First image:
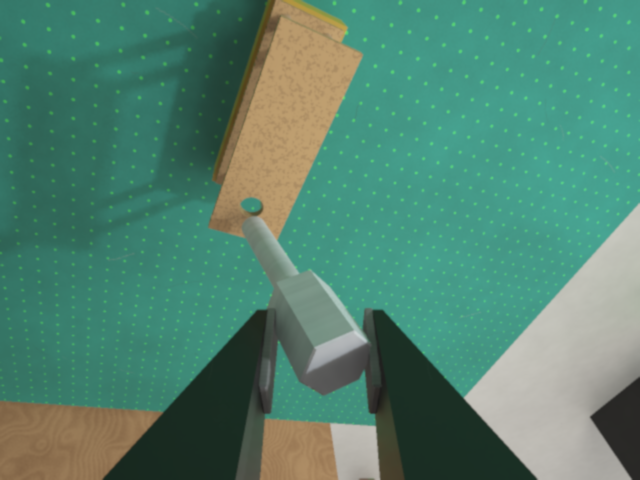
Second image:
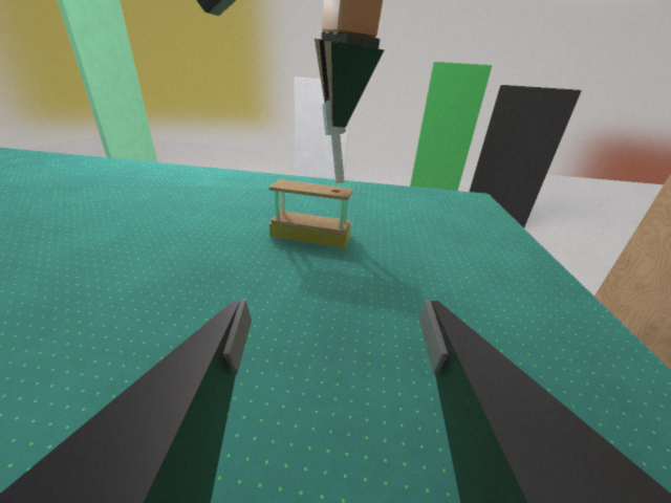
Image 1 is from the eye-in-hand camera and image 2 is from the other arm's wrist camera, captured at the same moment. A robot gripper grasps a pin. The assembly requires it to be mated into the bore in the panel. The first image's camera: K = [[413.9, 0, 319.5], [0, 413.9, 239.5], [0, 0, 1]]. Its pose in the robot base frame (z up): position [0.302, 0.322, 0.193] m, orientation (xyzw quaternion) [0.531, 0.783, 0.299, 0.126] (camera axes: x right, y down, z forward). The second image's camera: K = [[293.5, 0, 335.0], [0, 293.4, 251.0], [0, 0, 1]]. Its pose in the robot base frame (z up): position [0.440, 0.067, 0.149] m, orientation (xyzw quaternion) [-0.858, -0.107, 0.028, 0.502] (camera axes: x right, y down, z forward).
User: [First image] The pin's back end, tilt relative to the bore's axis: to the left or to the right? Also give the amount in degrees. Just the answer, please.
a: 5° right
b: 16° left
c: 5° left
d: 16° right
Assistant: d

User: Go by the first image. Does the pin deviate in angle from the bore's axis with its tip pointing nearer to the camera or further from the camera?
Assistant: Further

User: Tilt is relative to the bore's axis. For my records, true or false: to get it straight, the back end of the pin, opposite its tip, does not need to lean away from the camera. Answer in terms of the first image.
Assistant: False

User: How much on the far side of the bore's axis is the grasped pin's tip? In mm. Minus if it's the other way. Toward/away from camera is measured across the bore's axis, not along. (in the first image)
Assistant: 3.7

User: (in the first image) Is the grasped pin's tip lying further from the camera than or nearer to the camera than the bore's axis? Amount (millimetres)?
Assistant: 3.7 mm further

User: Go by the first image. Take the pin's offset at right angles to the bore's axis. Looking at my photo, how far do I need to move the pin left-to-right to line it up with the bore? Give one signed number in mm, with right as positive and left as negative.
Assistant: -0.7 mm

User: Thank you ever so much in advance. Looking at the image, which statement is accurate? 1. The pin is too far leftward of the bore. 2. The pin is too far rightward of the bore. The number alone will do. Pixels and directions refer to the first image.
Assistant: 2
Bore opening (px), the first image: (251, 207)
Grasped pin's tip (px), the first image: (253, 227)
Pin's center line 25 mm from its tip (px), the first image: (274, 260)
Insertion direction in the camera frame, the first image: [-0.12, -0.60, 0.79]
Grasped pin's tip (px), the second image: (340, 183)
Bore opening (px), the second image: (336, 191)
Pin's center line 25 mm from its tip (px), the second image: (337, 157)
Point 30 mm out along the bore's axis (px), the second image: (338, 160)
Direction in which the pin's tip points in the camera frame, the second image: [0.10, 0.96, 0.24]
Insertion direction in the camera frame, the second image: [-0.06, 0.87, 0.49]
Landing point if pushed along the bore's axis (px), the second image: (339, 191)
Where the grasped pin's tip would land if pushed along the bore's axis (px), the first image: (253, 215)
